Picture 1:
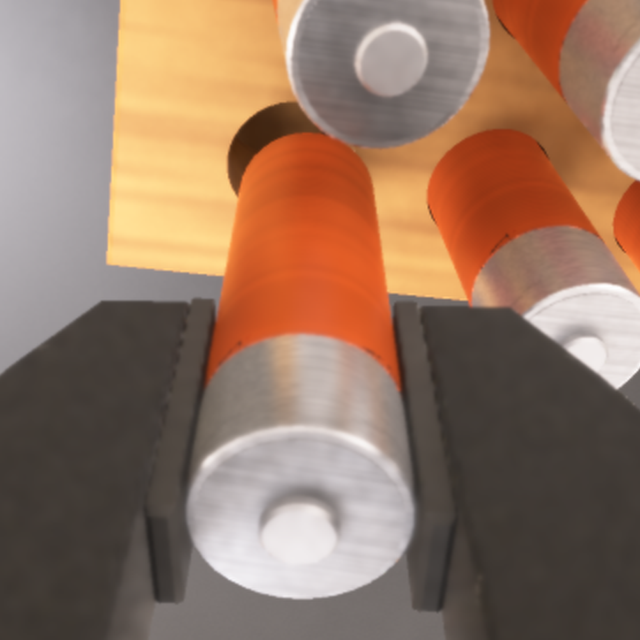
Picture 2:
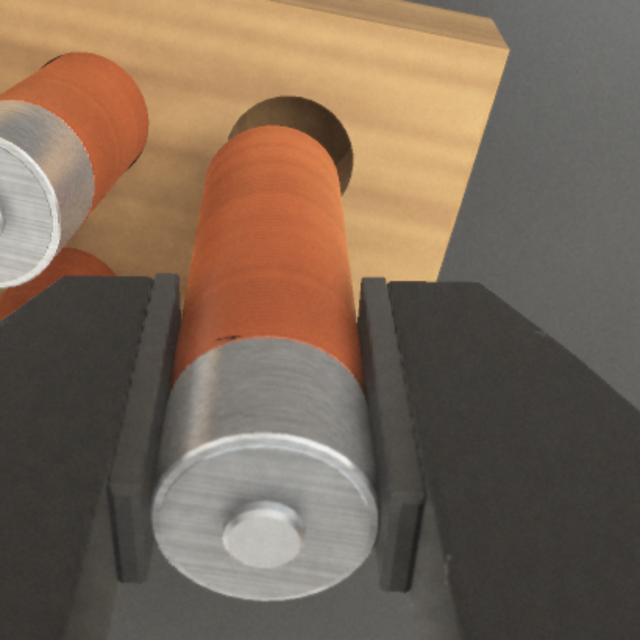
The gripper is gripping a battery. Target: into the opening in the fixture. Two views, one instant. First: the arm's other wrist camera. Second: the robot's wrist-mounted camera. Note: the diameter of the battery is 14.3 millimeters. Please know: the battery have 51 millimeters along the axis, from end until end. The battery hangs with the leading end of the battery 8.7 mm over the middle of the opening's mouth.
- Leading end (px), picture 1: [306, 197]
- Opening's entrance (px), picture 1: [291, 164]
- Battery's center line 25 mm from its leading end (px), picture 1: [303, 315]
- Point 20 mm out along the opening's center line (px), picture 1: [308, 257]
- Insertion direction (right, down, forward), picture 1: [-0.06, -0.65, 0.76]
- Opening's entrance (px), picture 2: [288, 161]
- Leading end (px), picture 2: [271, 189]
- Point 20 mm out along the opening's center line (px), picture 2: [267, 224]
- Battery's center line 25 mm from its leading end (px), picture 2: [268, 313]
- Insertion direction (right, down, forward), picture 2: [0.16, -0.50, 0.85]
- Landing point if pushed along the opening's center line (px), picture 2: [280, 164]
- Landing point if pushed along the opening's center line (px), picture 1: [299, 160]
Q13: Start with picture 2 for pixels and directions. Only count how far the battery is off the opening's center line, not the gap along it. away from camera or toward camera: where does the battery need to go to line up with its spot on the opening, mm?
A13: toward camera, 1 mm
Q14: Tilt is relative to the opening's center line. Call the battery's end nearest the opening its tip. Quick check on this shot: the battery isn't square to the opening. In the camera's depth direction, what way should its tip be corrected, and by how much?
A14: Away from the camera, 3°
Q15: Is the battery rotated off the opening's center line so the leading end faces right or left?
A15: Left
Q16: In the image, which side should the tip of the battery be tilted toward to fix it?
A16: Right
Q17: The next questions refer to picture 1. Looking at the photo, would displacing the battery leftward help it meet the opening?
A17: Yes
